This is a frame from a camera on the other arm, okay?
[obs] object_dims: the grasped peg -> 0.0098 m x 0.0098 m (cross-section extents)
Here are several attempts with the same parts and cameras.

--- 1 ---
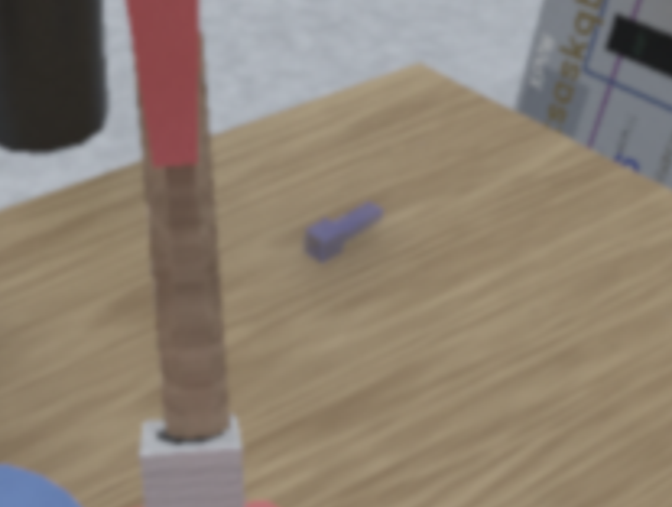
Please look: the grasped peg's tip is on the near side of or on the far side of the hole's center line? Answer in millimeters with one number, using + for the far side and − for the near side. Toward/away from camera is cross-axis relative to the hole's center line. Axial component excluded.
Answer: 0.6

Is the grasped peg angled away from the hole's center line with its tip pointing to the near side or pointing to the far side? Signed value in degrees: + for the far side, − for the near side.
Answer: -2

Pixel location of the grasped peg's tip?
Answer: (197, 428)

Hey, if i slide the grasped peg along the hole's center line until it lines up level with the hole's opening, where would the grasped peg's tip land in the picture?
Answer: (197, 430)

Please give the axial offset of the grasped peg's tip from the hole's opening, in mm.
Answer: 0.3 mm

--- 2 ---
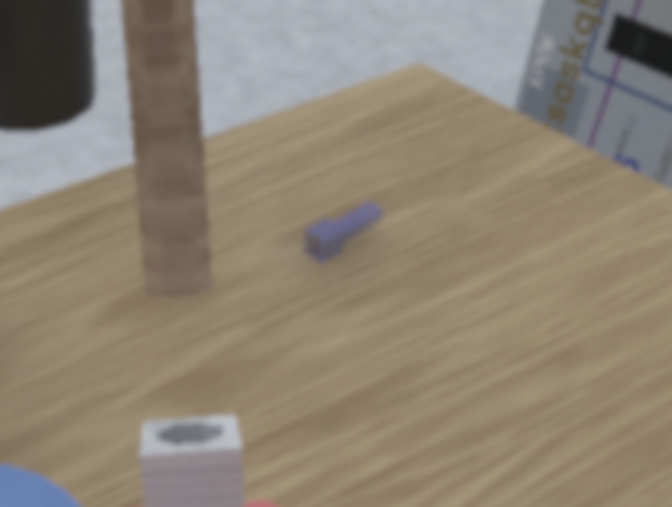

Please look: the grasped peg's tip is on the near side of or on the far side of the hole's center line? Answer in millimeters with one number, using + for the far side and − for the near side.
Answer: -0.1

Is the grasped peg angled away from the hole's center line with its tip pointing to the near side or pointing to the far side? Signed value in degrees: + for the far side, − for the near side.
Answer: 0

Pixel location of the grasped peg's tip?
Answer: (179, 290)

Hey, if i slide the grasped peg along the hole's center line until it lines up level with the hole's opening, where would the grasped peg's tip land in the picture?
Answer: (190, 432)

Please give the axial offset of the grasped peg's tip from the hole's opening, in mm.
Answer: 22.1 mm

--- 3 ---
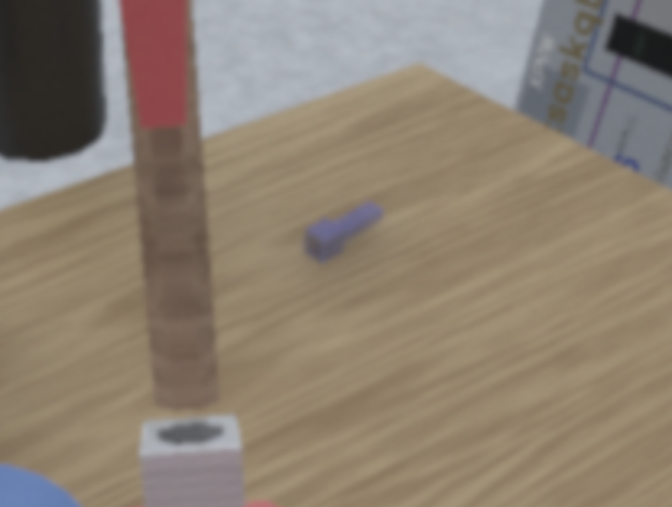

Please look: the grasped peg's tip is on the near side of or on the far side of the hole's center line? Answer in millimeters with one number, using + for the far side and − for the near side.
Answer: 0.0

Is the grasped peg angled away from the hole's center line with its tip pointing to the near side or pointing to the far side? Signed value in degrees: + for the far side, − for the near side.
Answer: 0

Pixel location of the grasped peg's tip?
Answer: (187, 400)

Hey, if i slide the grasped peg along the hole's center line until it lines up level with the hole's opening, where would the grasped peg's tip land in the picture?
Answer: (189, 432)

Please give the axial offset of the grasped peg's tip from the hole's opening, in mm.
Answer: 5.2 mm

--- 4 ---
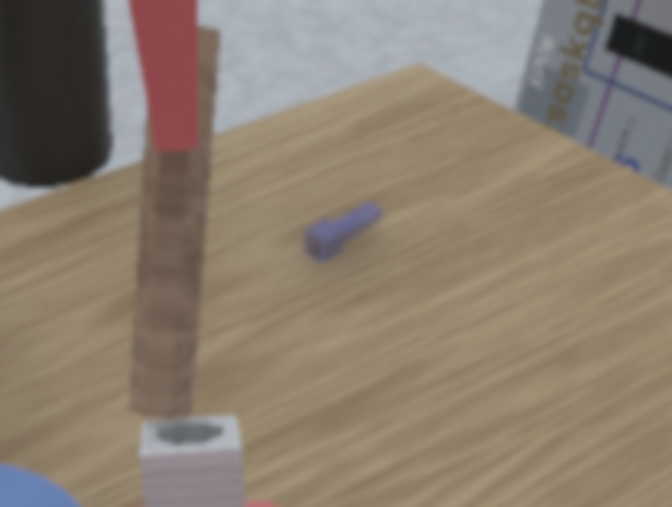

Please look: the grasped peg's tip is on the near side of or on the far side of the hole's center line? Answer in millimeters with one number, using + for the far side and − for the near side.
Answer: 6.1

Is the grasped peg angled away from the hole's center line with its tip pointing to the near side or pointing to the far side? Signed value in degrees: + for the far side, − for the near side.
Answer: -2

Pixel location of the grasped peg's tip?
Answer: (160, 409)

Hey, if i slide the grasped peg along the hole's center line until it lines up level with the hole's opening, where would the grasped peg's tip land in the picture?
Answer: (161, 422)

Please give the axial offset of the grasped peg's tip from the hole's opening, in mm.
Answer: 2.1 mm

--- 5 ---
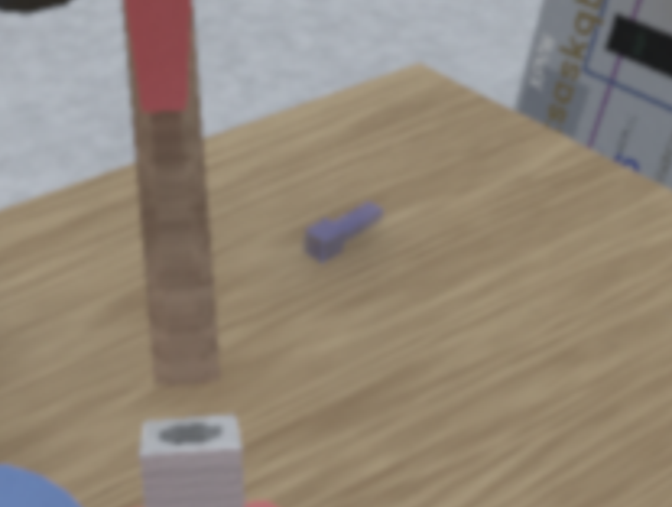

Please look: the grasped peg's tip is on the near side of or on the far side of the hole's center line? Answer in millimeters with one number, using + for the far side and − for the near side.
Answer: -2.4

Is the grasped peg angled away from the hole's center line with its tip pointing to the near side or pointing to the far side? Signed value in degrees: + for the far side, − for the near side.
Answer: -6

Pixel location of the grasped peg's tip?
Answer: (187, 379)

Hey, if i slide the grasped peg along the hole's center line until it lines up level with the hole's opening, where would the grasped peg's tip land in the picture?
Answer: (192, 437)

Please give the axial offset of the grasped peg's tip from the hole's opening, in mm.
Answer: 9.1 mm

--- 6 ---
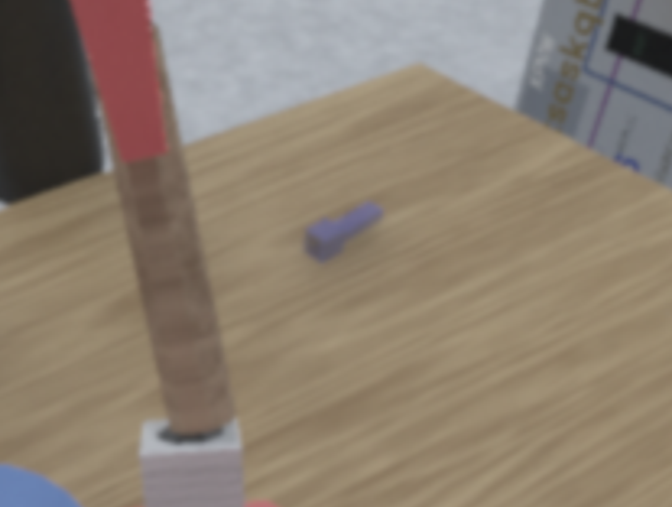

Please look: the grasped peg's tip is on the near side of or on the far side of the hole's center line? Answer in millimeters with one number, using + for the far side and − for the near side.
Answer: -0.4

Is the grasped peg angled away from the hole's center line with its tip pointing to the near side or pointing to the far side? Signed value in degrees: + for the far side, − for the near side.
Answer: -1

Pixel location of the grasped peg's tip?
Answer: (203, 422)

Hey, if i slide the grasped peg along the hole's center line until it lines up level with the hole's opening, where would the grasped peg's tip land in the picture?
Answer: (204, 432)

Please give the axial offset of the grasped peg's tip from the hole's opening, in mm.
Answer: 1.6 mm

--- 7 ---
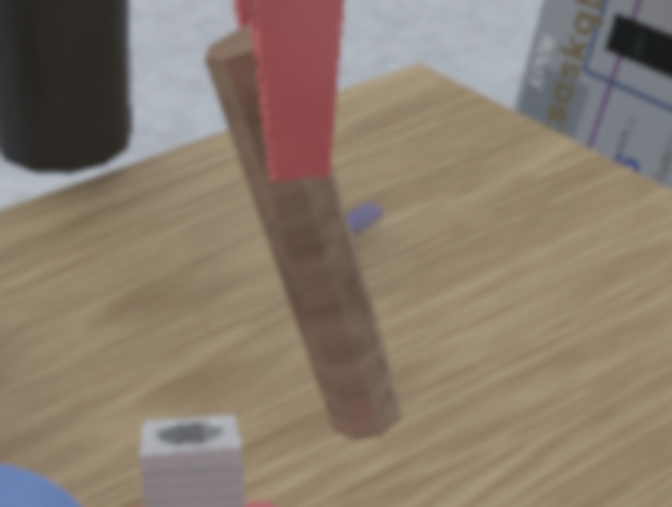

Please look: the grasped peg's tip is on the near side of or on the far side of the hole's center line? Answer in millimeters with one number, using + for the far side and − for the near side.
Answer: -3.3

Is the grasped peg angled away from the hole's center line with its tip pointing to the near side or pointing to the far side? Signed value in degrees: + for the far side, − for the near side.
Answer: 20

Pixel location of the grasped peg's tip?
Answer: (367, 416)

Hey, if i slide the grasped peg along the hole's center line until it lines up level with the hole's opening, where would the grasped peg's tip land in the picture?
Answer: (367, 431)

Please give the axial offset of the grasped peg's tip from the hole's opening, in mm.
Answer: 2.4 mm

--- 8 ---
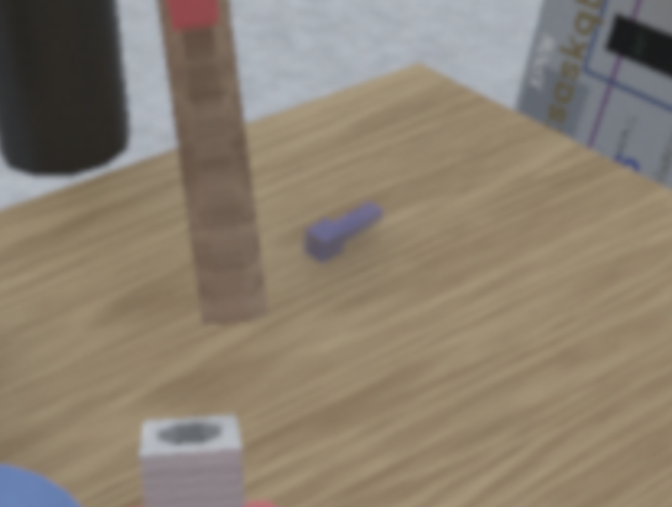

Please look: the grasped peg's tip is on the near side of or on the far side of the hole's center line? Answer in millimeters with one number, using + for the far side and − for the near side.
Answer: 1.0

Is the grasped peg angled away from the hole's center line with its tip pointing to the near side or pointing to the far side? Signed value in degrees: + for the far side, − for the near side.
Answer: -2

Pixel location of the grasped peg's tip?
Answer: (234, 317)

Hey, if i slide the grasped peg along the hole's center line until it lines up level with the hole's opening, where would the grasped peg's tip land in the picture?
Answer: (241, 426)

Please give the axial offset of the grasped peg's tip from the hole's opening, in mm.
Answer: 17.2 mm
